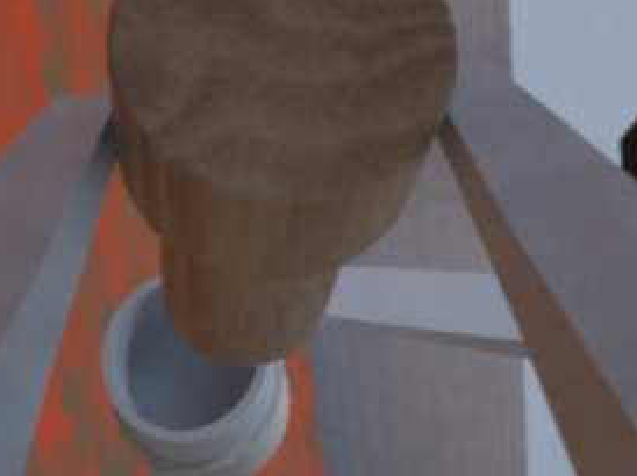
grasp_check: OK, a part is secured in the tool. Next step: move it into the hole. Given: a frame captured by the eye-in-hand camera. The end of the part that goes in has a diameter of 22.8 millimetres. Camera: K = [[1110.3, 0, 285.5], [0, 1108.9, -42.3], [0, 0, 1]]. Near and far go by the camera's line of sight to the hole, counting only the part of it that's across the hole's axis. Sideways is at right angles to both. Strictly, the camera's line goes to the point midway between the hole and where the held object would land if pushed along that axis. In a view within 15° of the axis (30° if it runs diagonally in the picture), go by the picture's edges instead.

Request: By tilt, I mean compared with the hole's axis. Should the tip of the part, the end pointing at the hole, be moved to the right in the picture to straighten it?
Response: Yes

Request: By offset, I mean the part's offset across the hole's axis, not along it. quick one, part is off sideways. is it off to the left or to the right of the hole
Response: to the right

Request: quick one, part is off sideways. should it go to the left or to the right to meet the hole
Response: to the left

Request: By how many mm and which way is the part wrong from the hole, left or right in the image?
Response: 11.4 mm right

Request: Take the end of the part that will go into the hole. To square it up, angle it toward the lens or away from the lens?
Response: Toward the lens
